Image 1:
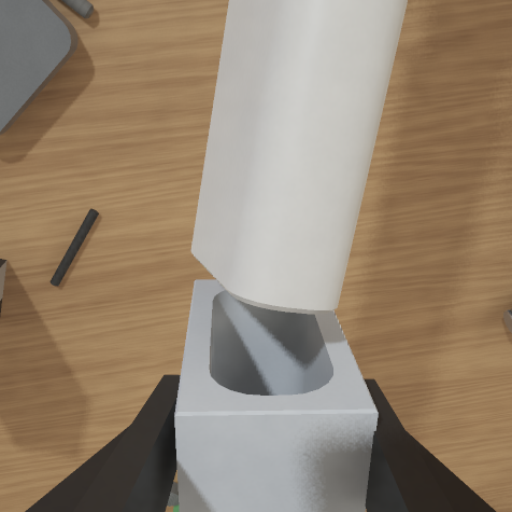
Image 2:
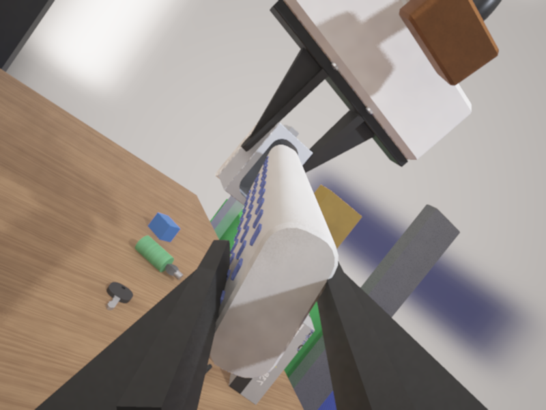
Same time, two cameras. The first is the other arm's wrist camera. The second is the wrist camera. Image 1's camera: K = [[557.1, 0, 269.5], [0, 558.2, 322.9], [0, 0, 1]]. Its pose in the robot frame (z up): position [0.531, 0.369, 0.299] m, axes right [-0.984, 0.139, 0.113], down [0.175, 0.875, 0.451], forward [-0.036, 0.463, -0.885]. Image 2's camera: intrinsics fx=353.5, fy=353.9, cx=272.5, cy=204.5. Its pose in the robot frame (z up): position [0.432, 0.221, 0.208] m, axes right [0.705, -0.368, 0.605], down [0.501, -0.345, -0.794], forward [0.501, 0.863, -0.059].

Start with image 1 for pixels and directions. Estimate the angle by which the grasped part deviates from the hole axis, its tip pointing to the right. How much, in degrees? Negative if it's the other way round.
-9.1
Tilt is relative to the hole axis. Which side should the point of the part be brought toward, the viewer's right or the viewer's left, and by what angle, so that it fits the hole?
The viewer's right, 9.1°
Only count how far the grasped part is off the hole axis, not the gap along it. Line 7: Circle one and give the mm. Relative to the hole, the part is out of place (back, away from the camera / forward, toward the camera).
Back, away from the camera, 1.9 mm
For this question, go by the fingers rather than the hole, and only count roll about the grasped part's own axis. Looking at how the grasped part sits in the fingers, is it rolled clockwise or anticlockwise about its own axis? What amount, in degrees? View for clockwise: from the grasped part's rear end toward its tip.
Clockwise, 26.2°
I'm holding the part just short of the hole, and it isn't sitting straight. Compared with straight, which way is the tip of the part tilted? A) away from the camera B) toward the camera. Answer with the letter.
B
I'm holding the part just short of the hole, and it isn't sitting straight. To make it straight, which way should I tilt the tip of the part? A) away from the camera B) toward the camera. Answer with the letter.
A
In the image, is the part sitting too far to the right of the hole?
No
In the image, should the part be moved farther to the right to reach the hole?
Yes
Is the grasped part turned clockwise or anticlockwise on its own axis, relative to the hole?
Anticlockwise
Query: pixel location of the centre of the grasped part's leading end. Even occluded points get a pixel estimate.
(255, 279)
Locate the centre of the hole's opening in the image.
(265, 330)
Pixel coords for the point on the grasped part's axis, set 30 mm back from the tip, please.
(288, 101)
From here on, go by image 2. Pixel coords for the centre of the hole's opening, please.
(269, 171)
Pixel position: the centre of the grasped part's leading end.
(272, 179)
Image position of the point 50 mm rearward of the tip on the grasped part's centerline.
(271, 202)
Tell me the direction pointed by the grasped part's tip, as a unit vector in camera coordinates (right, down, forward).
[0.00, -0.29, 0.96]
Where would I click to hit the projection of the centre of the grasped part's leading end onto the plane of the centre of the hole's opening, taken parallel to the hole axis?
(269, 175)
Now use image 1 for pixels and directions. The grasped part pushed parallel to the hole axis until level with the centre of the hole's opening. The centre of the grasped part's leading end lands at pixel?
(254, 325)
